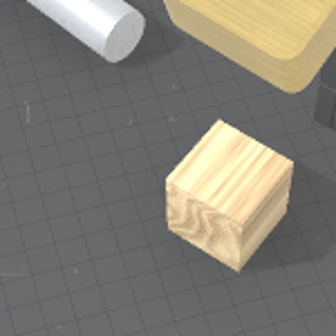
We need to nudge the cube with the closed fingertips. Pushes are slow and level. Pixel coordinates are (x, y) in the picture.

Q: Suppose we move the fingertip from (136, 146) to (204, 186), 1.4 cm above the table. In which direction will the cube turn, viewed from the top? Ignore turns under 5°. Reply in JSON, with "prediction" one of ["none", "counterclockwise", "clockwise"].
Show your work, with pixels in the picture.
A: In the picture, it goes mostly right.
The center of mass is at (228, 196). Projected to the push's height, it's at (228, 201).
The push's line passes through the center of mass.
Pushing right, through the center of mass, slides it with almost no turn.
Answer: {"prediction": "none"}
